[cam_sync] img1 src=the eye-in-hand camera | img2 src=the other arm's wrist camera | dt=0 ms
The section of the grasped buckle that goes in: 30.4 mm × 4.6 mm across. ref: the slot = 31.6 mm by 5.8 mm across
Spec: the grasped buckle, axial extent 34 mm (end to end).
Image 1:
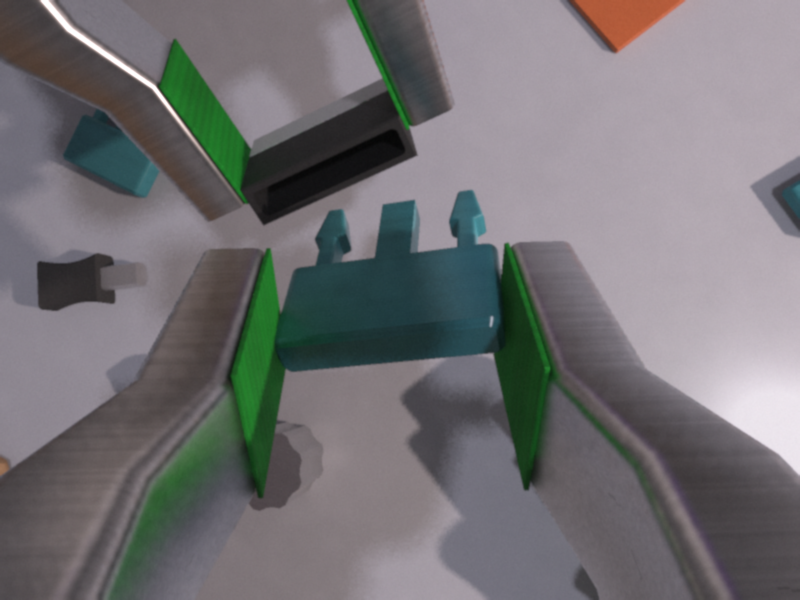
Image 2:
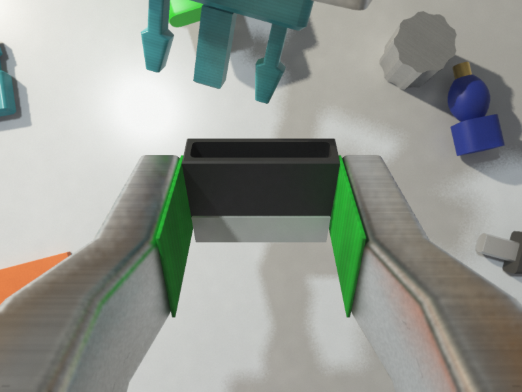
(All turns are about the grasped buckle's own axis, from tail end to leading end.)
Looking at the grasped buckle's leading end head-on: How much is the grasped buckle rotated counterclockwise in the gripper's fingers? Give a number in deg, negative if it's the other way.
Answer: -13

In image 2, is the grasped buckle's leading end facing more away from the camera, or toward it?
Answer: away
